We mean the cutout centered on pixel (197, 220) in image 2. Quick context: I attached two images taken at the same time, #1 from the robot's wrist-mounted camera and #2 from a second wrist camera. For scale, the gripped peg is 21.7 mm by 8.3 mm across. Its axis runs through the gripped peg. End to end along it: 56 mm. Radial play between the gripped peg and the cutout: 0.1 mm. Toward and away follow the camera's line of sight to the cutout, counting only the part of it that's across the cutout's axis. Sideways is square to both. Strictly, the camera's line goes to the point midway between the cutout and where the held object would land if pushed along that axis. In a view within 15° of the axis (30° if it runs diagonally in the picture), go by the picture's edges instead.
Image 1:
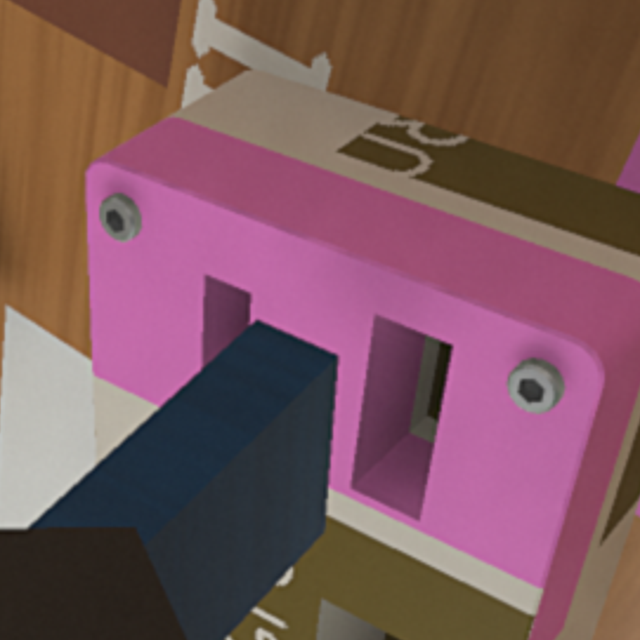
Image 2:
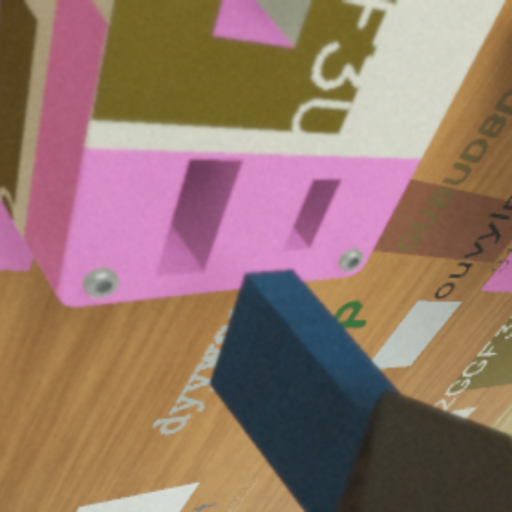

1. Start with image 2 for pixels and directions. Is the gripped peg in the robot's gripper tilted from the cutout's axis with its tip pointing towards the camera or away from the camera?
Away
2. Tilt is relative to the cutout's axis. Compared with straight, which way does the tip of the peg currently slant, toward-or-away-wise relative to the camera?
Away from the camera
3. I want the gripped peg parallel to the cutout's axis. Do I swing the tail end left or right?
Left
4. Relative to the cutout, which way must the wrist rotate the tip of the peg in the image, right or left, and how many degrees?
Right, 4 degrees
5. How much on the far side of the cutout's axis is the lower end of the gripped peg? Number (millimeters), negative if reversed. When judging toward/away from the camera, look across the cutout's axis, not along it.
7.3
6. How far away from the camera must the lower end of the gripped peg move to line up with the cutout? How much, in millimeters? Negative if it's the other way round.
-7.3
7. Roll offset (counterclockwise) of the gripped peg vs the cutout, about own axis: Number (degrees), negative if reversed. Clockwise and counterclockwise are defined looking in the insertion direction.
-1
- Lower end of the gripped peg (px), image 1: (292, 430)
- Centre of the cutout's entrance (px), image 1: (398, 422)
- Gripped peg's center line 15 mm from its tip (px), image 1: (191, 531)
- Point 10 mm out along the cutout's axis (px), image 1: (343, 473)
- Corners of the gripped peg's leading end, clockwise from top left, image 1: (256, 318), (339, 355), (325, 531), (253, 494)
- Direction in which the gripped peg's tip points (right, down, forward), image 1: [0.62, -0.63, 0.47]
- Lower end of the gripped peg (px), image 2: (249, 328)
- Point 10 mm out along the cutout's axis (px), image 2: (229, 267)
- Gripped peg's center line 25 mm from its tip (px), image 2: (342, 443)
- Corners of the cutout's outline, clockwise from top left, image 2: (189, 158), (243, 160), (204, 271), (154, 276)
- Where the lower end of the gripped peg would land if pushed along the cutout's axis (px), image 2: (200, 256)
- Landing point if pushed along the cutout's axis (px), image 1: (384, 351)
